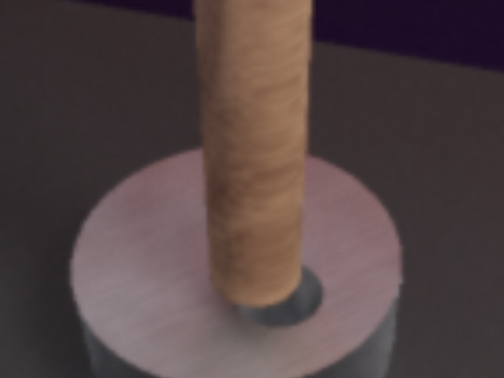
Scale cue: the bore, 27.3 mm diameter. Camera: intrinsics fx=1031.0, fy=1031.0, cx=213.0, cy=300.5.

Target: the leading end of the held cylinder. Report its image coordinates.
[254, 272]
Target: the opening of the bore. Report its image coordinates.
[278, 292]
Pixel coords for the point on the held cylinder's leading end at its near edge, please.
[255, 306]
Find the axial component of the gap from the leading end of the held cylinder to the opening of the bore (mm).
9.5 mm
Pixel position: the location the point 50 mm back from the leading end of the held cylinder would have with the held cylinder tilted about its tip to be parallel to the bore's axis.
[249, 144]
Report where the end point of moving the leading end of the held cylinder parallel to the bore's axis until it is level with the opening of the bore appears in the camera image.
[255, 293]
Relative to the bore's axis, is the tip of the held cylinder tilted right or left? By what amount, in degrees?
Left, 1°
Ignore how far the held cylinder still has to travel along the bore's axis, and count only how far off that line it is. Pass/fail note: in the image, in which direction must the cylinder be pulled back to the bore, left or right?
Right
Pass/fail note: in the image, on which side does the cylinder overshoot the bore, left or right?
Left
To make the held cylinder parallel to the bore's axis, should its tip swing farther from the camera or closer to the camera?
Farther
